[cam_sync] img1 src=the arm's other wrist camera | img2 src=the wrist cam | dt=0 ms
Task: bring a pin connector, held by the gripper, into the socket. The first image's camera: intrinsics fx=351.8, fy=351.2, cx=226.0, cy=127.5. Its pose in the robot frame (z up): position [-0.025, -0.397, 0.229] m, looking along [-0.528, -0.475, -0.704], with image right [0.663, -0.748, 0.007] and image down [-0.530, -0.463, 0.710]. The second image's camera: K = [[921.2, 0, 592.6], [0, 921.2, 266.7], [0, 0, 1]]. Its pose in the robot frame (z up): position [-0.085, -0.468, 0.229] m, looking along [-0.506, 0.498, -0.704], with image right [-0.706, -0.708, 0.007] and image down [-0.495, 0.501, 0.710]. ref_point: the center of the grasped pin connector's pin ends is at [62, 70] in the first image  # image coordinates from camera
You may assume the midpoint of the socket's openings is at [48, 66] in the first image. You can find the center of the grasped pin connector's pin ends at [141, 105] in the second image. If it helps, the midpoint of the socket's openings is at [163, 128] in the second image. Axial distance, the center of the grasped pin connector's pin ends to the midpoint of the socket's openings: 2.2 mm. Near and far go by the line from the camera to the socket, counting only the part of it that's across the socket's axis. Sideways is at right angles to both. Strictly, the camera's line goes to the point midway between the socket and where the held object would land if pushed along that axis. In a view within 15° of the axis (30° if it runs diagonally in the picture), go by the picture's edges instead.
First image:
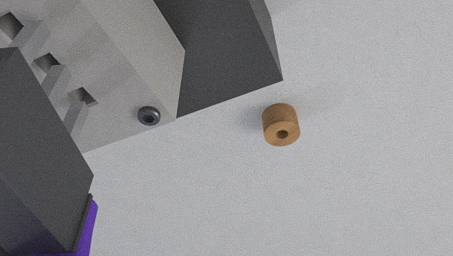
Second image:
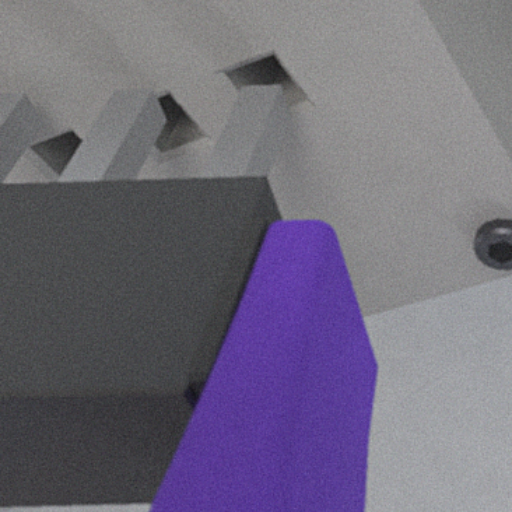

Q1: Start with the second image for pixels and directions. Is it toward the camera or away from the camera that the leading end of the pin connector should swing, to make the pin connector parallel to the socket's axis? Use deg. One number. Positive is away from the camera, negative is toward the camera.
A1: 0.0

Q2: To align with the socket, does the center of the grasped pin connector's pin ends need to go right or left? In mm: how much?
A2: right, 2.6 mm

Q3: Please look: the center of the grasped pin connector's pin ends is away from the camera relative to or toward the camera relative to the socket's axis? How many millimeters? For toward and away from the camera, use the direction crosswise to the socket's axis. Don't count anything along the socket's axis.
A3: toward, 3.4 mm

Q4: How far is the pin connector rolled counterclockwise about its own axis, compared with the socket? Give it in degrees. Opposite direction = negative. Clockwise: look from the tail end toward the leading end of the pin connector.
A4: -19.4

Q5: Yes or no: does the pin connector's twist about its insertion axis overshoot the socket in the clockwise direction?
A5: Yes

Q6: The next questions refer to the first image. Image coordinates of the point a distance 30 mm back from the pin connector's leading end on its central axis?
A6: [11, 164]

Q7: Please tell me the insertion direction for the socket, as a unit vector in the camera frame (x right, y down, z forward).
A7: [-0.01, -0.71, 0.70]

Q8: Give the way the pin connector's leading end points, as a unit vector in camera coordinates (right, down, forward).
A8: [-0.01, -0.71, 0.70]

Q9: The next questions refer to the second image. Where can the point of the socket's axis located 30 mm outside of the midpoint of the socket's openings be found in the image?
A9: [37, 364]

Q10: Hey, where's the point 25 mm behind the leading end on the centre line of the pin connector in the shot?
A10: [28, 299]

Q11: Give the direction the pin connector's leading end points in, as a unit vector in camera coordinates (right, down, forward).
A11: [-0.01, -0.71, 0.70]

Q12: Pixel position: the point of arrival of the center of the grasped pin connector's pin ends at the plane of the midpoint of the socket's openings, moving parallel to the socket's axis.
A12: [148, 92]

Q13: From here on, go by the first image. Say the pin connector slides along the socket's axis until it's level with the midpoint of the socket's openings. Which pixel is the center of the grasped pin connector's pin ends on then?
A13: [64, 65]
